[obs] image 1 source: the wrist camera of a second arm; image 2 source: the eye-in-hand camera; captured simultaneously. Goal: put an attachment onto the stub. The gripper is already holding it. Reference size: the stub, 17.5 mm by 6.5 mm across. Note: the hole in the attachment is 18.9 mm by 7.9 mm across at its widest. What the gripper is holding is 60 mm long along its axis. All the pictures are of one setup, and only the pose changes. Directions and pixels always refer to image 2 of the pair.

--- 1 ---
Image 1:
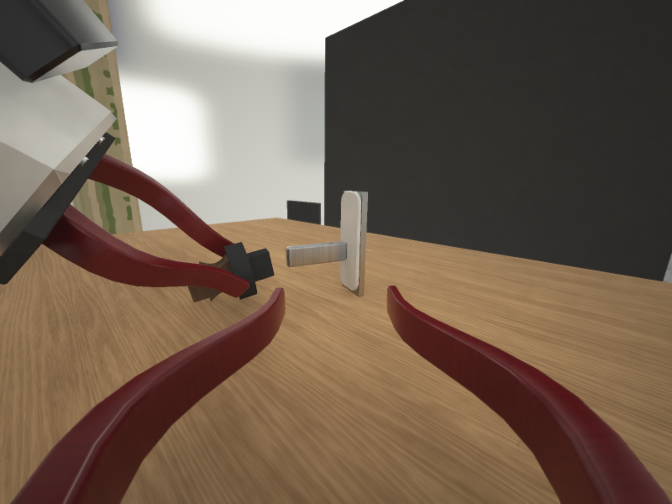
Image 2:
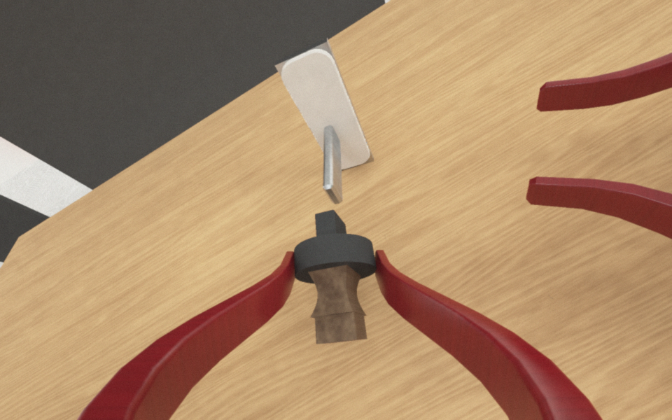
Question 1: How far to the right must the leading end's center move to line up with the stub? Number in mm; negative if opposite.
1
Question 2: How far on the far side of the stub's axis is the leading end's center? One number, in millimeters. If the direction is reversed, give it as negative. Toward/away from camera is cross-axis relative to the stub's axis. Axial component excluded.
4
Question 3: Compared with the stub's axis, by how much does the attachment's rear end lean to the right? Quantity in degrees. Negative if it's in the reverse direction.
5
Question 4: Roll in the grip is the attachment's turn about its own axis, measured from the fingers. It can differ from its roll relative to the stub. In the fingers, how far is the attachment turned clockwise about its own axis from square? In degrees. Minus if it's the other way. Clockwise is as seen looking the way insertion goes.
-18
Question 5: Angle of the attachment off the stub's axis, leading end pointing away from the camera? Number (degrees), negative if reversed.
-10
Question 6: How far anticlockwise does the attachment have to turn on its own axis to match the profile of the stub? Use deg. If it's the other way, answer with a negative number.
3
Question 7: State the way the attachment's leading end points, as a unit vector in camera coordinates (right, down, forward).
[-0.10, -0.89, 0.45]

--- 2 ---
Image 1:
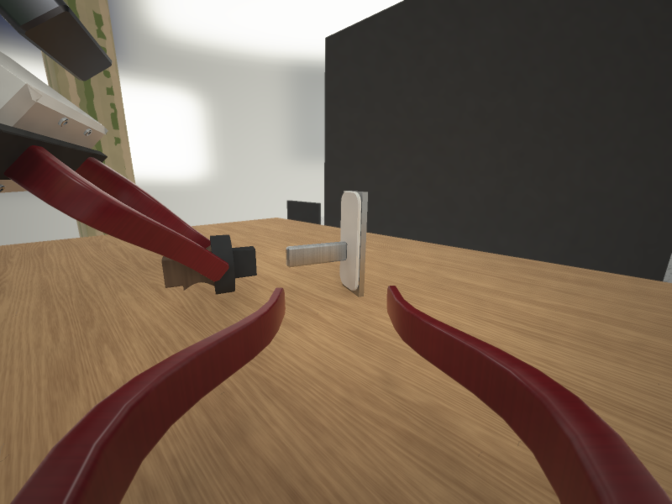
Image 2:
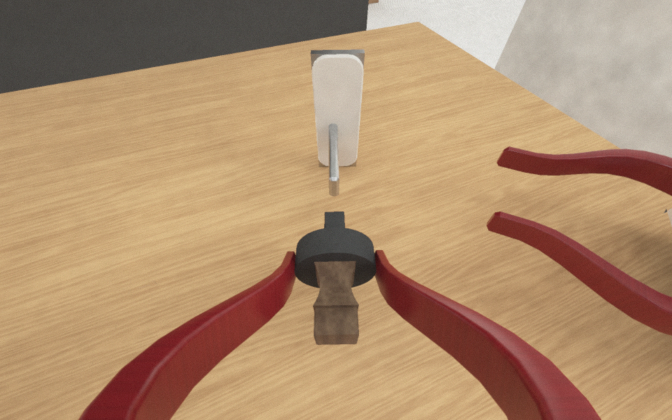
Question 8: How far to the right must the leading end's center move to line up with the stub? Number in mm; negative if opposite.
0
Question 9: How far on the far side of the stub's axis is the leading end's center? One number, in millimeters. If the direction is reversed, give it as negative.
0
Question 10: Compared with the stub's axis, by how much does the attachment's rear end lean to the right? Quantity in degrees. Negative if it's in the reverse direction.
0
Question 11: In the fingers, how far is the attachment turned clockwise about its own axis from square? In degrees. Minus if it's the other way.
0
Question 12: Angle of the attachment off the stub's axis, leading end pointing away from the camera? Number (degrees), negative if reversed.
0
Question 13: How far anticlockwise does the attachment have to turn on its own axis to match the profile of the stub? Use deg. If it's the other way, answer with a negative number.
0
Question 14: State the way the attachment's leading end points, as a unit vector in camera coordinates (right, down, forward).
[-0.02, -0.80, 0.60]

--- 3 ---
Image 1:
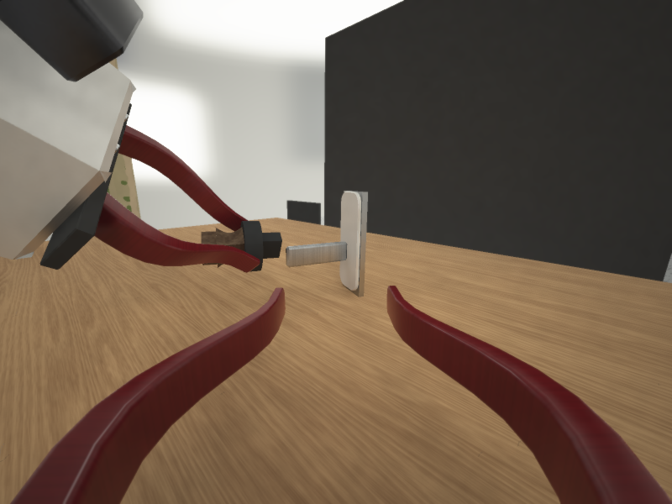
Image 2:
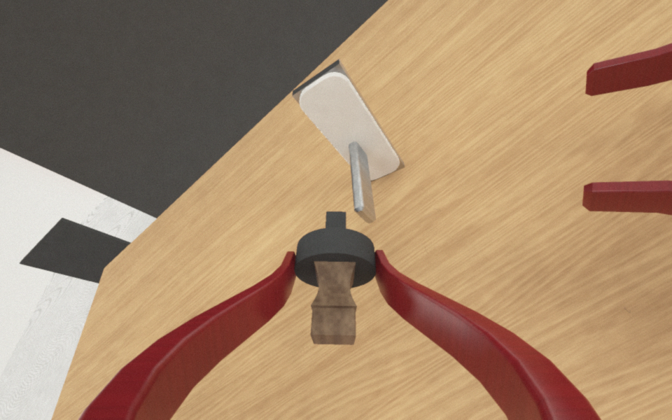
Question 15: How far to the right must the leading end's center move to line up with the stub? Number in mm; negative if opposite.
17
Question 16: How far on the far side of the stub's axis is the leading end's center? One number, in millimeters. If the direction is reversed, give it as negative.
1
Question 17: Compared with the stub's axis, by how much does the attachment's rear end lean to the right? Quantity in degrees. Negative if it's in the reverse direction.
-3
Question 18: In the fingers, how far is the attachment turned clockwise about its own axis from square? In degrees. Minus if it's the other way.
0
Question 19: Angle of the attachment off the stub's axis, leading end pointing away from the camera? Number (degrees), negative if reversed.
1
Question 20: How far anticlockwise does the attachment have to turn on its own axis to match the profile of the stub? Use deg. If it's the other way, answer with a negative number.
33
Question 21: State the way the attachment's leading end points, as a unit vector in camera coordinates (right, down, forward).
[0.02, -0.80, 0.59]

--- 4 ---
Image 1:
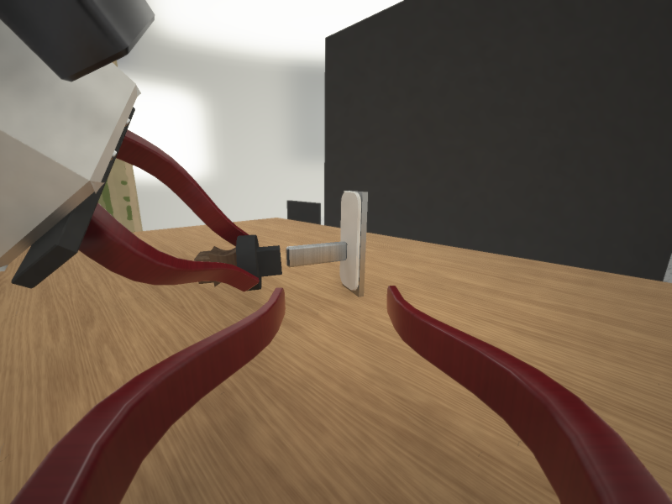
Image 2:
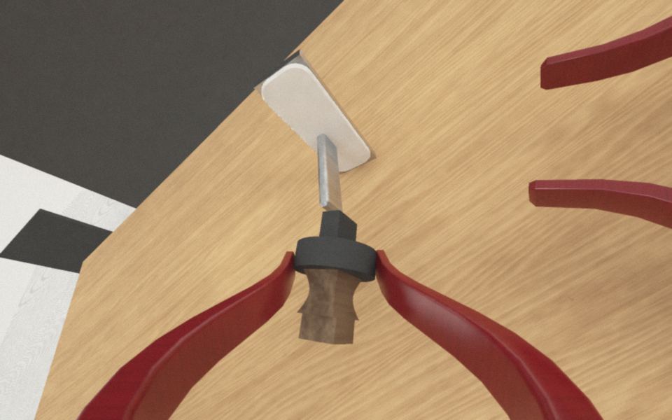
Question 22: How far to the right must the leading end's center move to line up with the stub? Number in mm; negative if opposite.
-5
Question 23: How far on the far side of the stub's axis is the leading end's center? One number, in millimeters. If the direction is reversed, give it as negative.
-2
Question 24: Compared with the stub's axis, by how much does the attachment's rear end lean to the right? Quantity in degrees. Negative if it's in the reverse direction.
-11
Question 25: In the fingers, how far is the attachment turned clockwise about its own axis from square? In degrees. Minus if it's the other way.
-29
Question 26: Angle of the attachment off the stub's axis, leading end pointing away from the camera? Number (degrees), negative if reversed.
-10
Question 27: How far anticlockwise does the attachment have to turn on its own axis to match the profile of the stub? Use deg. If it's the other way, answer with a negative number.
4
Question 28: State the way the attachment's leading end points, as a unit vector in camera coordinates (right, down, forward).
[0.11, -0.92, 0.38]

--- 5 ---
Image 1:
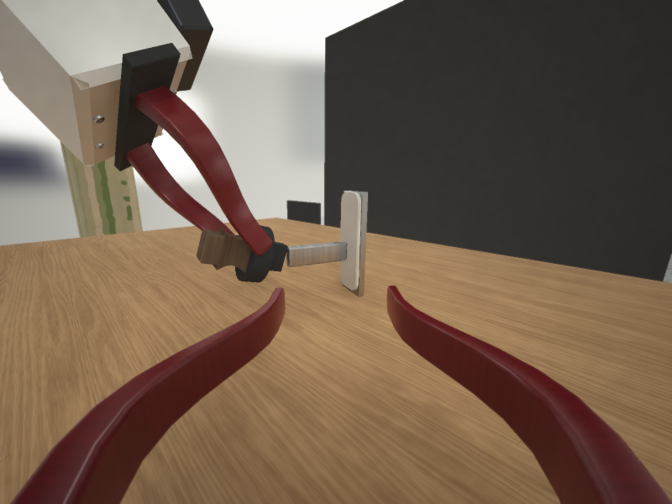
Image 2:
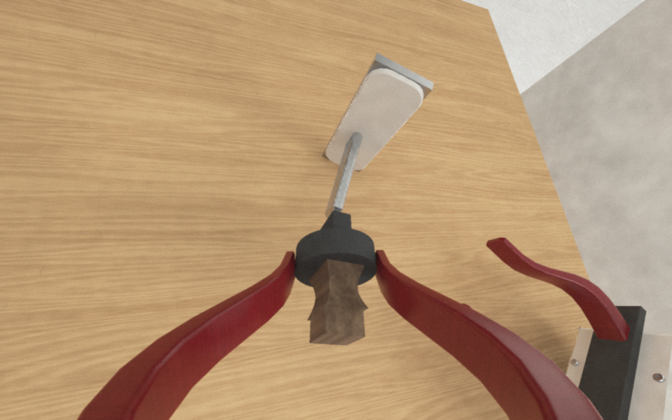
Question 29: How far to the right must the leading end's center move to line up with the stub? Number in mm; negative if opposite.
-2
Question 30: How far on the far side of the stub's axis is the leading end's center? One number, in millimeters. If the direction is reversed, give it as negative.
0
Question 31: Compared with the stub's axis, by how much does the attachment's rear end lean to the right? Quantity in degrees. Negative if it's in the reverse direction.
14
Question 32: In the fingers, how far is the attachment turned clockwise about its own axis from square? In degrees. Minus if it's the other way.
23
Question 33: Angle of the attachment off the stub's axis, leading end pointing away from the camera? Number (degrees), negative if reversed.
14
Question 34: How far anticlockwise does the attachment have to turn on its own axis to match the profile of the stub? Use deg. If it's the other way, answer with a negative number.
2
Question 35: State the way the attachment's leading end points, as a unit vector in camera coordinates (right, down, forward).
[-0.02, -0.80, 0.60]

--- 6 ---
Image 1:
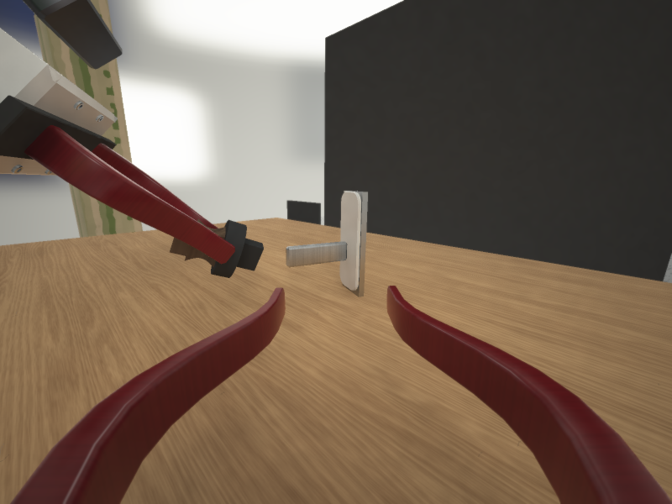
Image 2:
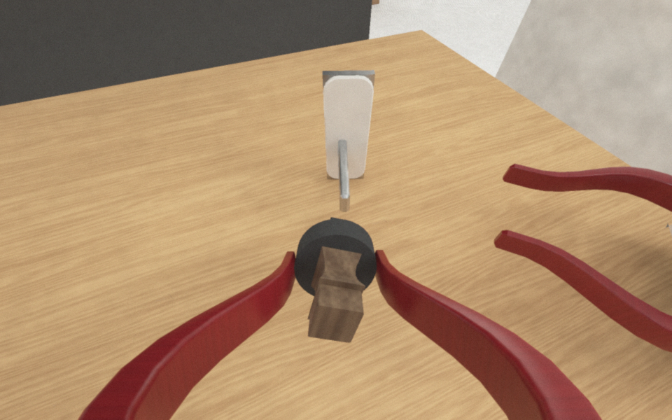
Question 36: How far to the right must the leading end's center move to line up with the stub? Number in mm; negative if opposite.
6
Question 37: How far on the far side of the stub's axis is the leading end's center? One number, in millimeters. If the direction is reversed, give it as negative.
-1
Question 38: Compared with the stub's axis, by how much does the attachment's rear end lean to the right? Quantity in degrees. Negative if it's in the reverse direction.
0
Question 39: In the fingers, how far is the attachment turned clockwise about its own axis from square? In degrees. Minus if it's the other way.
14
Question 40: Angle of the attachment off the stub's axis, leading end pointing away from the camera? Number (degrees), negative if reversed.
22
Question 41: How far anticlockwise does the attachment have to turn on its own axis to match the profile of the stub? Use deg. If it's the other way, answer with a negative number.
14
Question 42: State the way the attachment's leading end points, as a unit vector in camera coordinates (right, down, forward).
[0.00, -0.52, 0.85]
